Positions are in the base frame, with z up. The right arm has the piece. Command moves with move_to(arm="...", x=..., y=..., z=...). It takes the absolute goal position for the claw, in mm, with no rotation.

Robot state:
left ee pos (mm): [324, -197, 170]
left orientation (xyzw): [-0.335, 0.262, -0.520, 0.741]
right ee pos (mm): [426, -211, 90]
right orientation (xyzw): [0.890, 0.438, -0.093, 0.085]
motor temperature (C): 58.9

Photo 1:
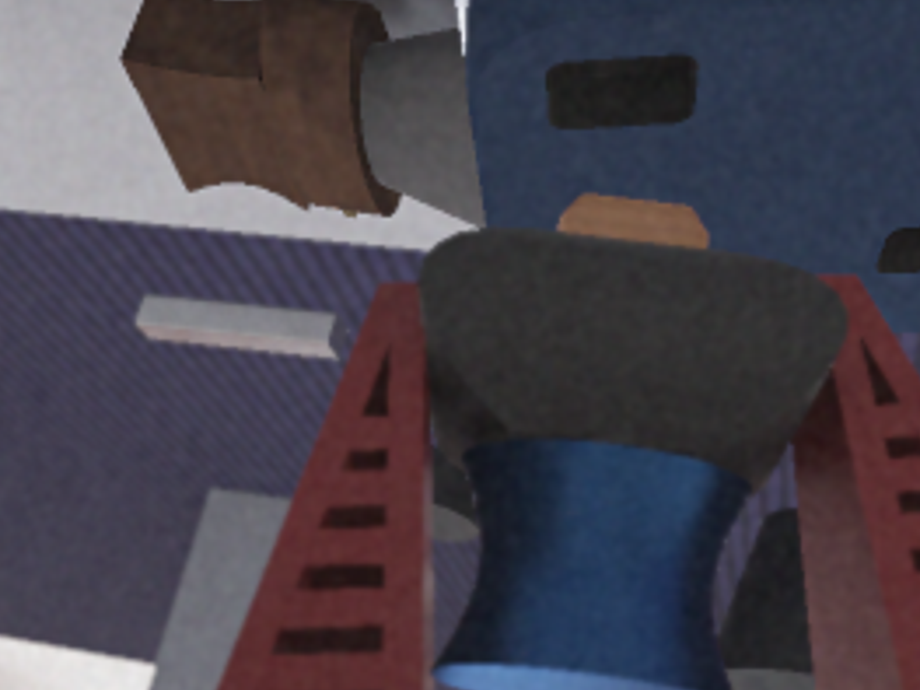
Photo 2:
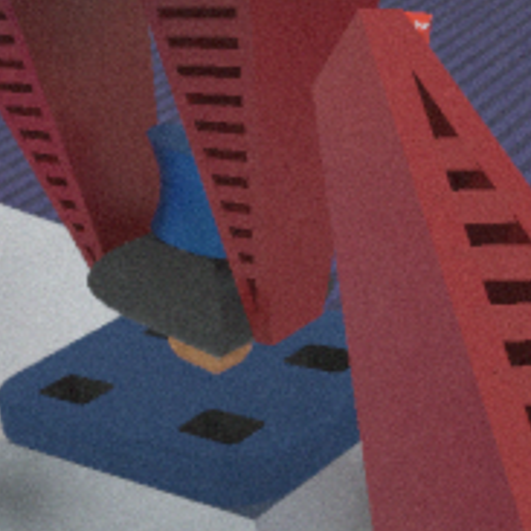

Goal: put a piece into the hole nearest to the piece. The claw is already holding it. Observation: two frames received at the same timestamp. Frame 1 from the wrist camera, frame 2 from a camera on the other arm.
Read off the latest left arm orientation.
[-0.335, 0.262, -0.520, 0.741]
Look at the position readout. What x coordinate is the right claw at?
426
